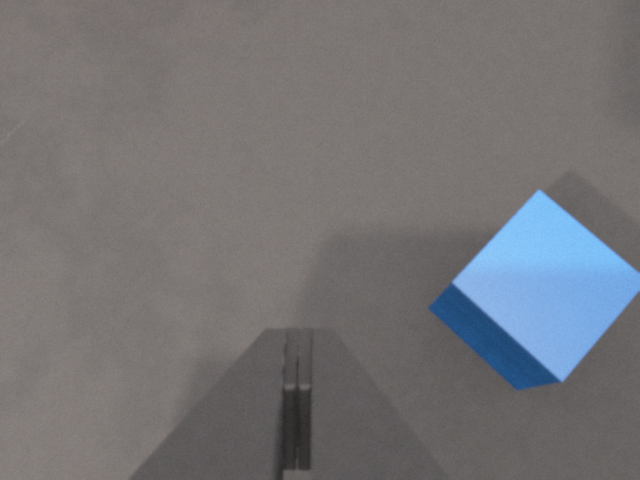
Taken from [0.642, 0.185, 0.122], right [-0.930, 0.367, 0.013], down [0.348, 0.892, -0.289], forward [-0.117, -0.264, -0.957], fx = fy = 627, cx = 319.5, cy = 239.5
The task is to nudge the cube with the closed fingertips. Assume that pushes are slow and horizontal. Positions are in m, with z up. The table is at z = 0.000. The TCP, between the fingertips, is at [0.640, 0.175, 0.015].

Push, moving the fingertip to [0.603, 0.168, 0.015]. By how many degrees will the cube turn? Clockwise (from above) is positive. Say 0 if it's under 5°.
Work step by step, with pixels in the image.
The push goes from [299, 365] to [477, 251].
In the image, it goes mostly right.
The center of mass is at [527, 295]. Projected to the push's height, it's at [533, 291].
The push's line passes above the center of mass.
Pushing right, above the center of mass, turns it clockwise.
Answer: 36
